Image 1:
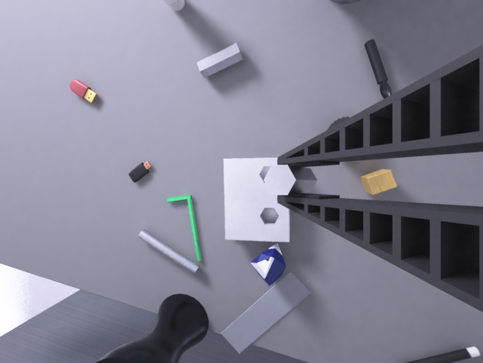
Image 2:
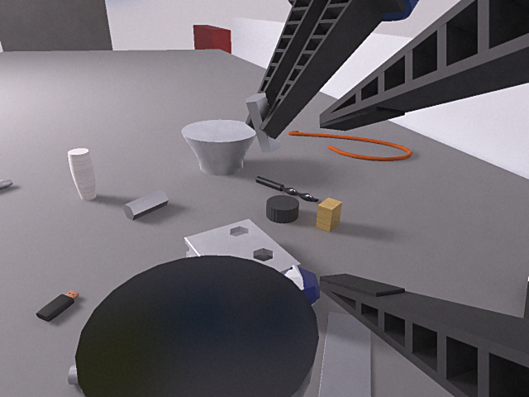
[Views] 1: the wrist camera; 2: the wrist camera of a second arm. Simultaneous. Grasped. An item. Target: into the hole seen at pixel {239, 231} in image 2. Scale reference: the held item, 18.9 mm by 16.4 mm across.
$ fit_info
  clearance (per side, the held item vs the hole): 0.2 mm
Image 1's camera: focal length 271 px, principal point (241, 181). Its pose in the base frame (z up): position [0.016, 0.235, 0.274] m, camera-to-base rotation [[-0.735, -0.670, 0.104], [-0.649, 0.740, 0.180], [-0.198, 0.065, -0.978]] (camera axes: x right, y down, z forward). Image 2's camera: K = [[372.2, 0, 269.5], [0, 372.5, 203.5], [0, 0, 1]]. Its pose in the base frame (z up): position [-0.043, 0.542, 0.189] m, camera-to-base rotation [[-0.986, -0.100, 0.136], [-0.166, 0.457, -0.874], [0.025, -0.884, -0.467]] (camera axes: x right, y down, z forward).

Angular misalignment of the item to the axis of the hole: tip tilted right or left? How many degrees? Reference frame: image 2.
Right, 17°
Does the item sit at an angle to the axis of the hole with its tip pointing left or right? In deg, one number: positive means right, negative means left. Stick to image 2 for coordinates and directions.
17
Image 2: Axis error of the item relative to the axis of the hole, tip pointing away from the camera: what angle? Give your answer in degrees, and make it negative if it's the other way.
6
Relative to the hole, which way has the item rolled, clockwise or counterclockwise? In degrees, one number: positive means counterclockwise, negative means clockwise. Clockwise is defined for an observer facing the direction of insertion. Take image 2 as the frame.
0
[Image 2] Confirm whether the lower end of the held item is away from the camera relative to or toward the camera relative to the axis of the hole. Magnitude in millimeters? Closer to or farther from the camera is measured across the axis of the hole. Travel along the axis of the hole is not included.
Away, 15 mm
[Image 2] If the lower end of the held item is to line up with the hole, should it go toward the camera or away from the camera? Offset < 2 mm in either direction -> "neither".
Toward
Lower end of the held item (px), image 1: (303, 180)
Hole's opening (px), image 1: (268, 174)
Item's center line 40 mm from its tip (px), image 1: (282, 180)
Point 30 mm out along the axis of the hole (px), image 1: (265, 175)
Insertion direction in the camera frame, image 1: [0.20, -0.06, 0.98]
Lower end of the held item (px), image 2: (271, 147)
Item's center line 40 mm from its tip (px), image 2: (257, 103)
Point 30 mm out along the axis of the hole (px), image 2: (238, 202)
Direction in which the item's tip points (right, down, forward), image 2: [0.27, 0.79, 0.55]
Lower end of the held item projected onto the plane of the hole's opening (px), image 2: (269, 223)
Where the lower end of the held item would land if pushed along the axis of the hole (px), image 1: (301, 175)
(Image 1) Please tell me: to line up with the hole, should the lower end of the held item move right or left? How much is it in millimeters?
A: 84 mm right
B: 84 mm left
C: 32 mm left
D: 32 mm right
C
